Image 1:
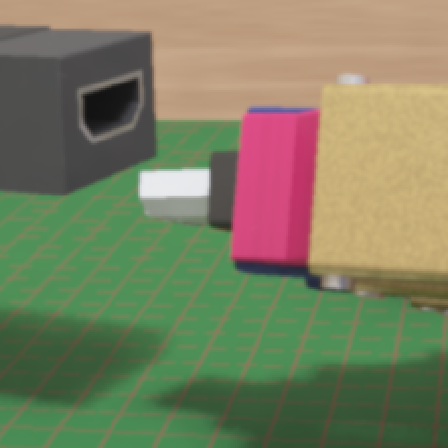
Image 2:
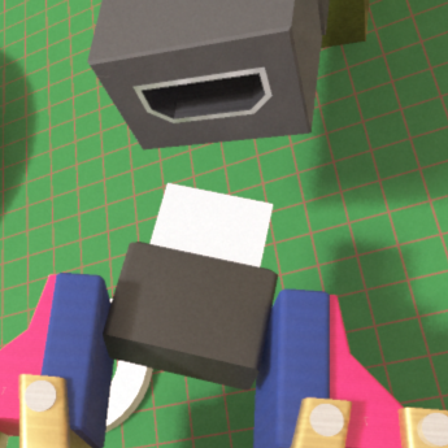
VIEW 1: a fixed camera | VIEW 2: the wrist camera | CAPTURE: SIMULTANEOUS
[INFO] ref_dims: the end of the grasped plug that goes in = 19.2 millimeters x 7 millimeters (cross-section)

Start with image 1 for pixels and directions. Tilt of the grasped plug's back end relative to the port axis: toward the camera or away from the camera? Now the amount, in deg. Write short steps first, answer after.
If it were straight, the grasped plug would be seen about 63° from end-on
It's seen about 59° from end-on
Its back end leans 63 - 59 = 4° toward the camera, so its leading end points away from the camera
=> Toward, 4°
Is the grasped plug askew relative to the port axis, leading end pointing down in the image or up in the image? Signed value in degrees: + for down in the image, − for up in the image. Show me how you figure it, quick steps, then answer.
Leading end at (169,200)
10 mm back along its center line: (221,199)
If it were straight, that would be at (223,205)
The difference has a component of 5.9 px up in the image
At about 6.1 px/mm, that's 5.9 / 6.1 = 1.0 mm
Its back end leans asin(1.0 / 10) = 6° that way, so its leading end points down in the image
=> 6
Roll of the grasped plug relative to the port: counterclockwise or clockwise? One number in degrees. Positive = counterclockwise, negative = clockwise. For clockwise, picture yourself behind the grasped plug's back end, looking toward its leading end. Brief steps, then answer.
Across its leading end, its midline runs from (168,221) to (170,180)
Matched to the port, that would run from (171,221) to (166,180)
So it's rolled about 20° clockwise
=> -20
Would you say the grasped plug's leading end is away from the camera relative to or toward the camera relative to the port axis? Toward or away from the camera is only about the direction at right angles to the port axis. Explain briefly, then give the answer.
Image 1: leading end at (169,200), port at (112,107)
Image 2: leading end at (218,204), port at (204,98)
Let g be the gap along the axis, d the offset away from image 1's camera, and s the offset downward in image 1
s ≈ 15.1 mm
In image 1 it looks 10.4 mm out along the axis: 0.87 g + 0.49 d - 0.02 s = 10.4
In image 2 it looks 5.8 mm across the axis (right is positive): 0.98 d + 0.19 s = 5.8
Solving: g = 10.6 mm, d = 3.0 mm
=> Away
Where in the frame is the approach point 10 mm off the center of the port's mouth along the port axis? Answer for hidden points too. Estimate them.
(164,110)
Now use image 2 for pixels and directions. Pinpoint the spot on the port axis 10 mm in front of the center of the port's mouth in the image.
(195,150)
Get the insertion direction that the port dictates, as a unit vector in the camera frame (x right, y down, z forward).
[0.17, -0.95, 0.25]
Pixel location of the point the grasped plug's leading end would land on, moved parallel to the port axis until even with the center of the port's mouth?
(225,155)
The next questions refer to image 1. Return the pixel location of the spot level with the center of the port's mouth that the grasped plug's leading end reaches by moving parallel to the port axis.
(114,196)
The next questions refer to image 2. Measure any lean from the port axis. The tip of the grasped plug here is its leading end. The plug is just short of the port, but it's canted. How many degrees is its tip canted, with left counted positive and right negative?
-4°
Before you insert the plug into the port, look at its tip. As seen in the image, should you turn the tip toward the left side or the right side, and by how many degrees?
The left side, 4 degrees
